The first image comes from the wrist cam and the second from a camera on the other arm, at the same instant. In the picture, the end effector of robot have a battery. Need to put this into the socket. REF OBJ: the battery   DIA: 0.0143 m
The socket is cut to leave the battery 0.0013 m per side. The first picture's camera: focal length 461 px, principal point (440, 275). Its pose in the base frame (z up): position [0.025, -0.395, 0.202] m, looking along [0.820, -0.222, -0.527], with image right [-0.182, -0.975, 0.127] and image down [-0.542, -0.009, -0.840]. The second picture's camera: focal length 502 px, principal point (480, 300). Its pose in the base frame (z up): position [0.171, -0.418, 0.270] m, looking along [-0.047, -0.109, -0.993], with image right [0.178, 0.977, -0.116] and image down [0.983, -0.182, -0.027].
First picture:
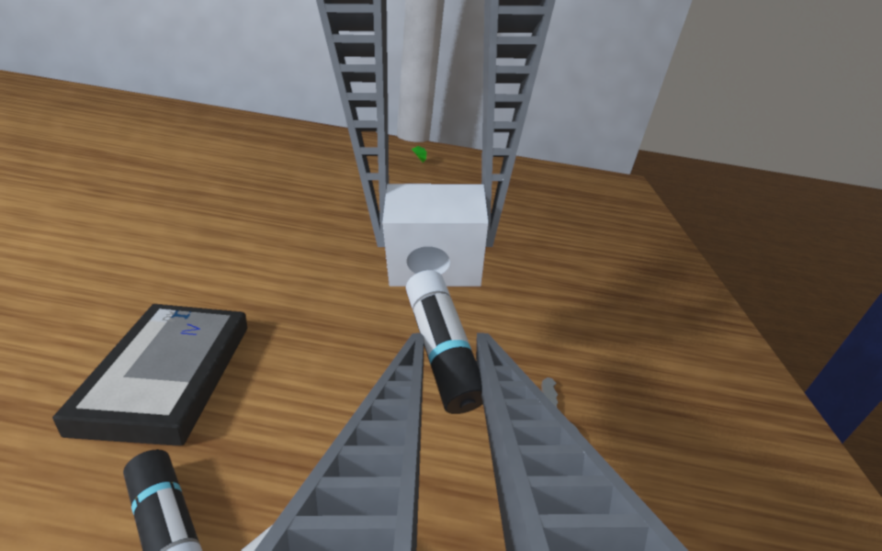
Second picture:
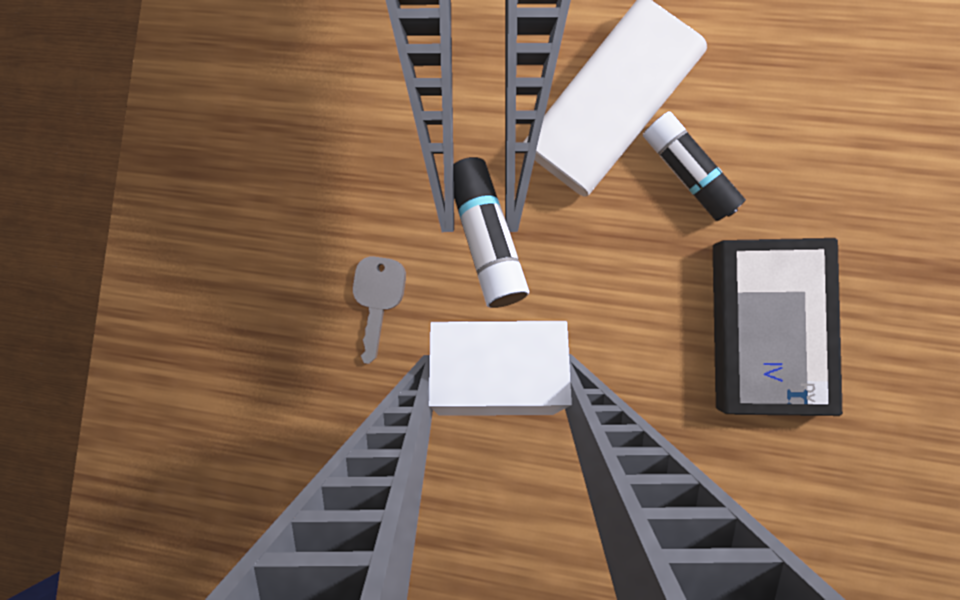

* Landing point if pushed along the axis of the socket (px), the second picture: (509, 336)
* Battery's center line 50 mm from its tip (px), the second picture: (466, 168)
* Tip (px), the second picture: (508, 300)
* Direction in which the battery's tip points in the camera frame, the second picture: [0.28, 0.92, -0.28]
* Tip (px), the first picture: (424, 283)
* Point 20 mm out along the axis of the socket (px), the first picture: (427, 301)
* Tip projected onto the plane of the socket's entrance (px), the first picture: (425, 260)
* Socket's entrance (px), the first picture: (428, 262)

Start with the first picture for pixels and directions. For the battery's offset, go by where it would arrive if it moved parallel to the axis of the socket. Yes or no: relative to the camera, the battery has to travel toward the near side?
No

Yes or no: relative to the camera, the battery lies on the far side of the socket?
No

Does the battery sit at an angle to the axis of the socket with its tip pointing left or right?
Left
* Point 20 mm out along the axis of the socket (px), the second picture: (503, 278)
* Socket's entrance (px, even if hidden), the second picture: (505, 337)
